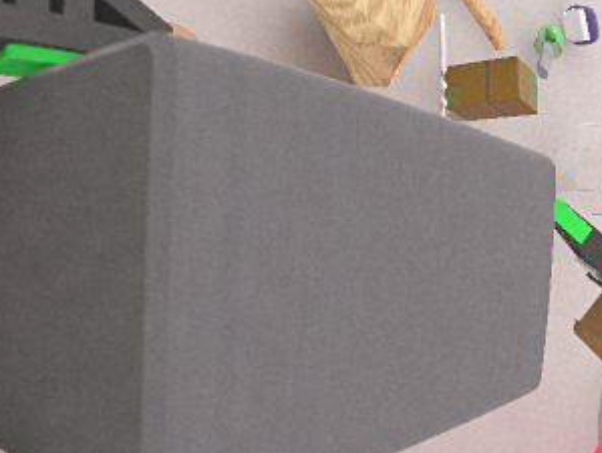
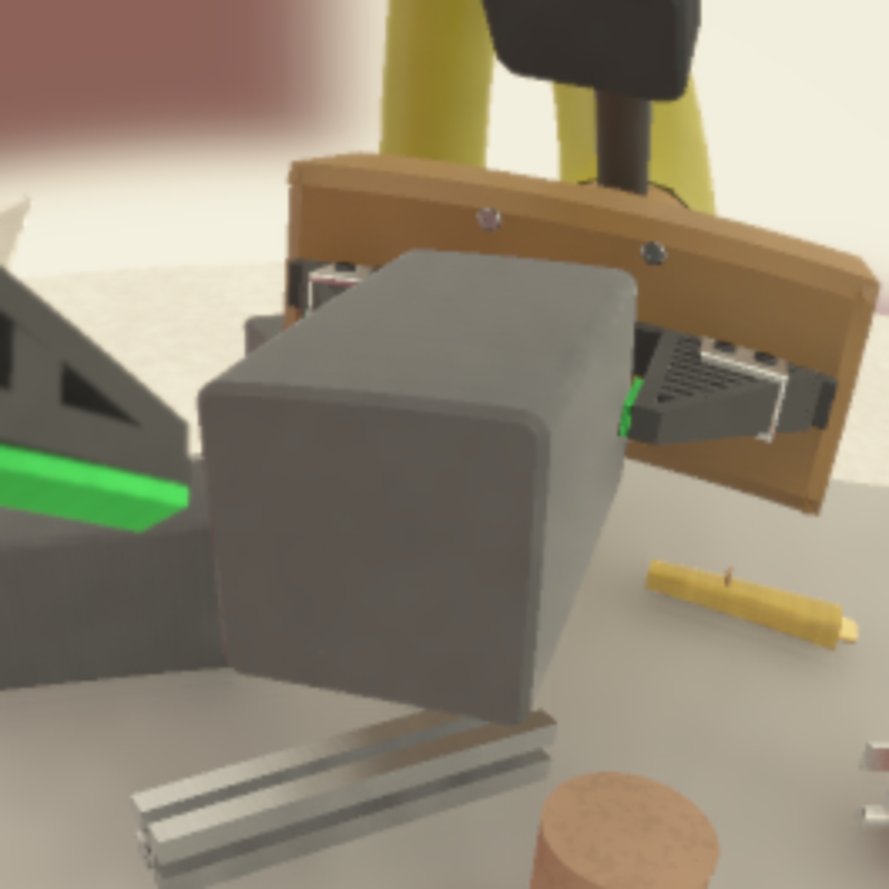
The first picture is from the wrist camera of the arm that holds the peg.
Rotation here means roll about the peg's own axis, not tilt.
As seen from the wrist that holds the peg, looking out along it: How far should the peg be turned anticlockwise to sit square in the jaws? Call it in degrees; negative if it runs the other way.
6
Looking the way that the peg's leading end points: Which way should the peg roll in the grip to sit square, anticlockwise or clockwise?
anticlockwise
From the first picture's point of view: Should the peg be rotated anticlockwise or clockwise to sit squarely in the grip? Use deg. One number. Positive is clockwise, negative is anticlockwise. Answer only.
-6
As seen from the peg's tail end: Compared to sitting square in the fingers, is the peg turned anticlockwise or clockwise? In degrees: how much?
6 degrees clockwise
